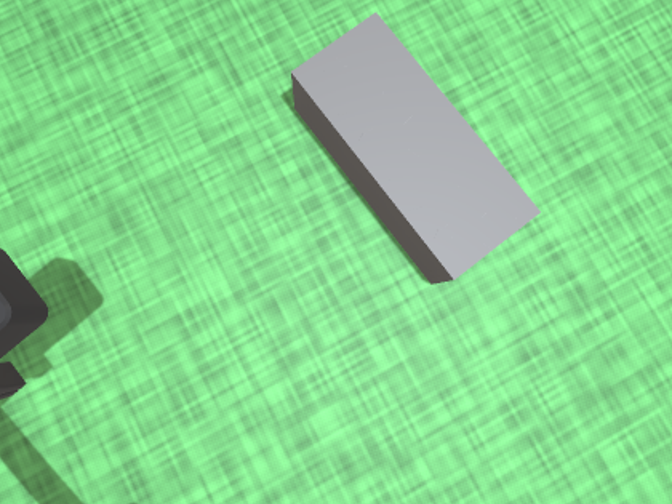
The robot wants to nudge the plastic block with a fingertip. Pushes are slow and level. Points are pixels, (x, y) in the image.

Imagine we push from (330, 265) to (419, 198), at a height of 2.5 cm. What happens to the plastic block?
It slides, and turns counterclockwise by about 20° (seen from above).
